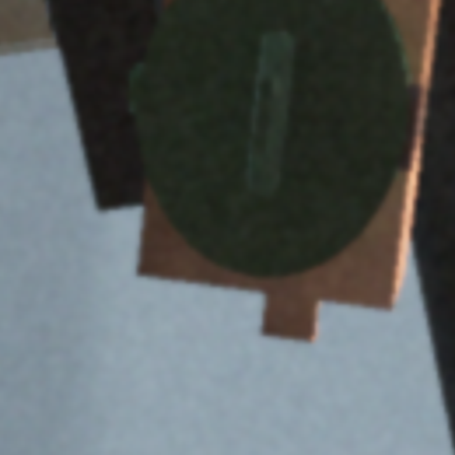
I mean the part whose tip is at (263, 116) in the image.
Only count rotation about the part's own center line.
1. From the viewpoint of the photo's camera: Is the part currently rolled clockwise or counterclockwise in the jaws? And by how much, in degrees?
Clockwise, 15.3°
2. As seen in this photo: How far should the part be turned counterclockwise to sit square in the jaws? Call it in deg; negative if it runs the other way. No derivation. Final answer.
15.3
